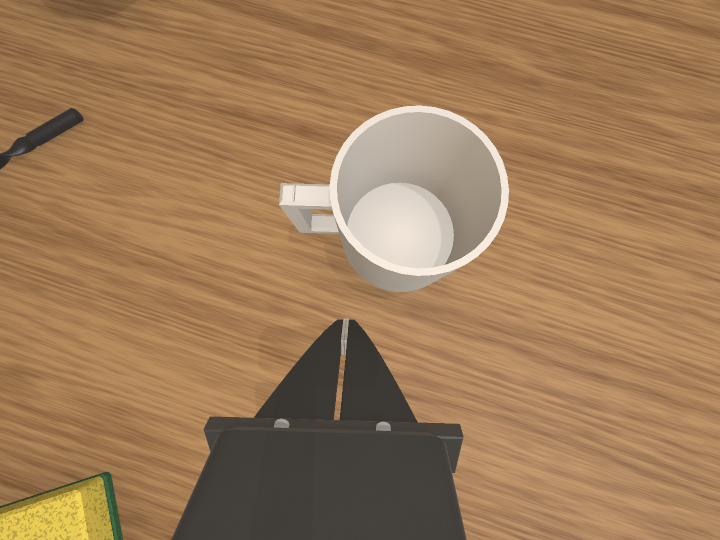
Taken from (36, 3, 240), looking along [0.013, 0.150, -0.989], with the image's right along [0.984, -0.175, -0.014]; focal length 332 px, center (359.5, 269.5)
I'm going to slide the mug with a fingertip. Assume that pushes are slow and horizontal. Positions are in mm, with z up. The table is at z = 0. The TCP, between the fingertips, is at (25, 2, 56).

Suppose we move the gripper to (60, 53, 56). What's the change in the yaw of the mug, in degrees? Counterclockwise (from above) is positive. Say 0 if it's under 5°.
0

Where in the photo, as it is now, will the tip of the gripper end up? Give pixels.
(390, 225)

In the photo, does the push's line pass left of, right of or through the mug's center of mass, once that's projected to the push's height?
Through it
